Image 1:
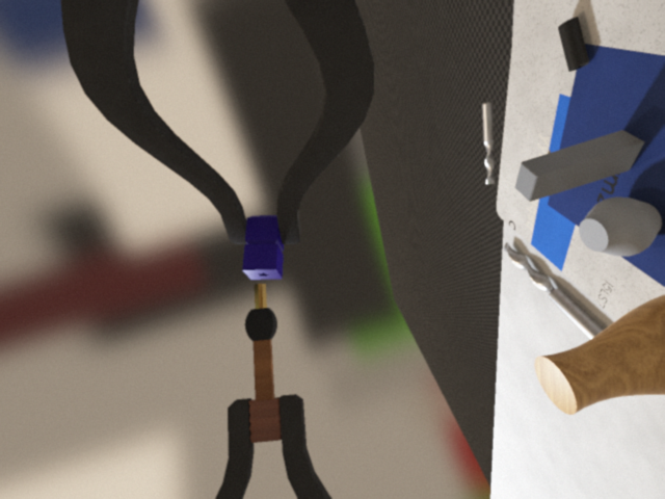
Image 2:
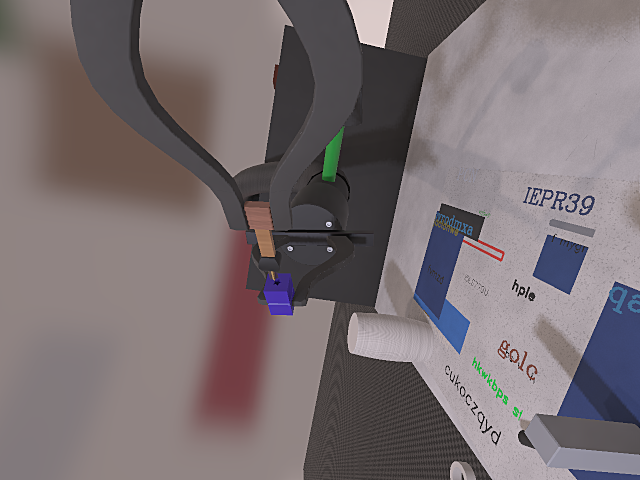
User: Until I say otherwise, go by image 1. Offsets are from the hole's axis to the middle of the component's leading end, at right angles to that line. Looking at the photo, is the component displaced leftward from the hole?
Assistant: Yes

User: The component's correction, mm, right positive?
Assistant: 1.1 mm

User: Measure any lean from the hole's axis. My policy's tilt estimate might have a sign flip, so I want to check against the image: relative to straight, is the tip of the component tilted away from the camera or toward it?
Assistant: The tip is tilted toward the camera.

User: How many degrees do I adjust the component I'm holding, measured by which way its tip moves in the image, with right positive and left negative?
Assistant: 6°

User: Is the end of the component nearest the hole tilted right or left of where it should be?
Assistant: left

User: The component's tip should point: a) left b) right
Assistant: b
